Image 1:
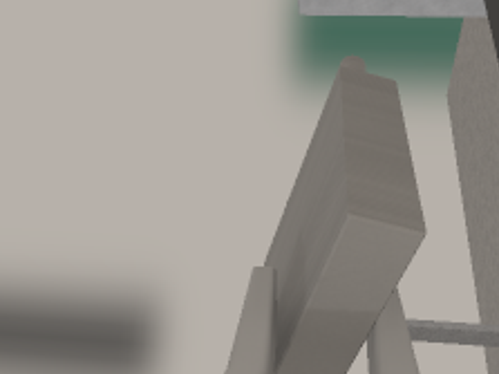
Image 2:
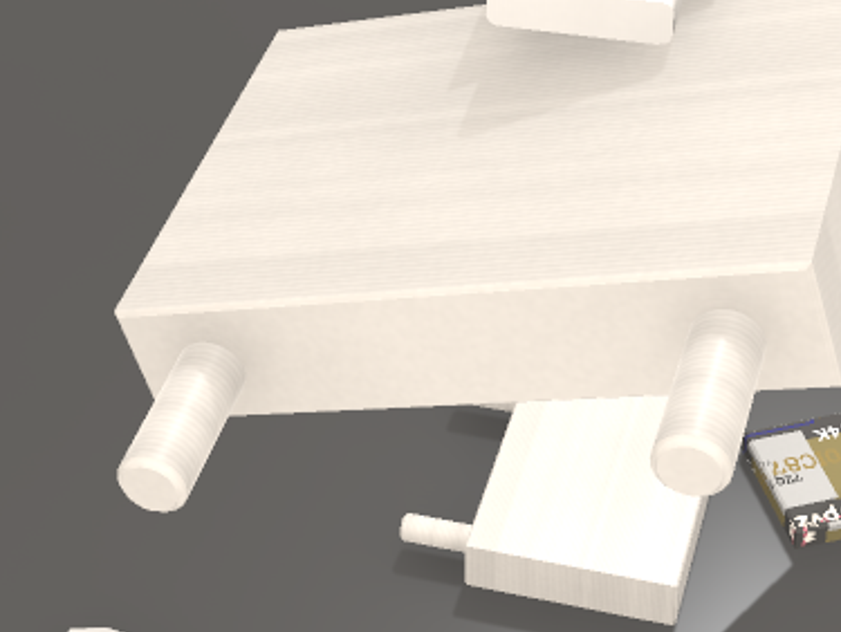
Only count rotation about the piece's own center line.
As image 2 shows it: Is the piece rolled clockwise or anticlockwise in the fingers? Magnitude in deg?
Anticlockwise, 16.7°
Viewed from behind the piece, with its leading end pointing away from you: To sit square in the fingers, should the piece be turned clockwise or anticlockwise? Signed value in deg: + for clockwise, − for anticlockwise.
-16.7
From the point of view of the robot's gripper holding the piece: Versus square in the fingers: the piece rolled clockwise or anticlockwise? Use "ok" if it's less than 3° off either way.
Clockwise
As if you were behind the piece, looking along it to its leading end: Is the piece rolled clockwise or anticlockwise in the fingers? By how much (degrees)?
Clockwise, 16.7°
